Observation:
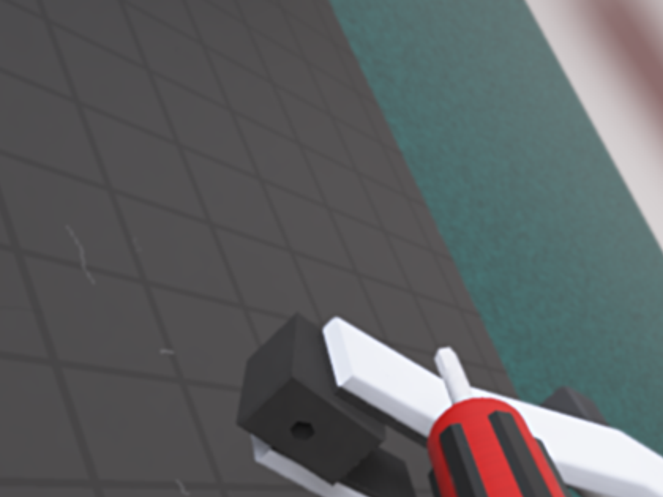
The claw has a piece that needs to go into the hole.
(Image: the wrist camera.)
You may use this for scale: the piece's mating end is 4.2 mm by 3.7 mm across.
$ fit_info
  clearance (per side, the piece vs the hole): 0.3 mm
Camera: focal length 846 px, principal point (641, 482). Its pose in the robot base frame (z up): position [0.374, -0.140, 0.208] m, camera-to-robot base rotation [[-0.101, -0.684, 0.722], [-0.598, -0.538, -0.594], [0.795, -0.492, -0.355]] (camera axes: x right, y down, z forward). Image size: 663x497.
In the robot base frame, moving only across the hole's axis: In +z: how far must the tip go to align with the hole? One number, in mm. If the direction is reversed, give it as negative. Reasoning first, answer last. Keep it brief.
Move right ≈ -28.6 mm, along [0.15, -0.72, 0.68]
Move away from the camera ≈ 17.0 mm, along [-0.12, -0.70, -0.71]
z: -28.6 × 0.68 + 17.0 × -0.71 = -31.5 mm
Final answer: -31.5

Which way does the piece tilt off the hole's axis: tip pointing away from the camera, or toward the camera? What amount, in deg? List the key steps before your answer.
If it were straight, the piece would be seen about 29° from end-on
It's seen about 23° from end-on
Its tail end leans 29 - 23 = 6° toward the camera, so its tip points away from the camera
Final answer: Away, 6 degrees

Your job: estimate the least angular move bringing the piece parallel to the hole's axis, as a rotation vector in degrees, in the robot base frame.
[1, -7, 2]

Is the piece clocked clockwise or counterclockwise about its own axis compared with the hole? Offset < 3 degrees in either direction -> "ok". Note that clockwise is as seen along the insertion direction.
Counterclockwise

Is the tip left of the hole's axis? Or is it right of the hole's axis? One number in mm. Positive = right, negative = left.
28.6

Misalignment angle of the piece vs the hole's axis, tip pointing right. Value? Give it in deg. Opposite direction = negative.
-3

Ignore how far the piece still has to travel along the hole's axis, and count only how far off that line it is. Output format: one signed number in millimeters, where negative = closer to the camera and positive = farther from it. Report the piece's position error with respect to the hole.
-17.0

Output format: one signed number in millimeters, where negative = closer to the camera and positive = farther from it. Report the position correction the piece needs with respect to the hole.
17.0

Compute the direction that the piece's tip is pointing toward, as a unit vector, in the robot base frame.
[0.95, -0.01, -0.31]
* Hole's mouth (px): (302, 430)
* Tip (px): (445, 356)
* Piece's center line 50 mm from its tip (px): (493, 478)
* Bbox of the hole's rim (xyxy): [290, 421, 314, 440]
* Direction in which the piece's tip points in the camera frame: [-0.34, -0.50, 0.80]
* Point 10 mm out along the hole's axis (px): (300, 458)

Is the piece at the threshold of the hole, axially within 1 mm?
Yes
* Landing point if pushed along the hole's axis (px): (445, 355)
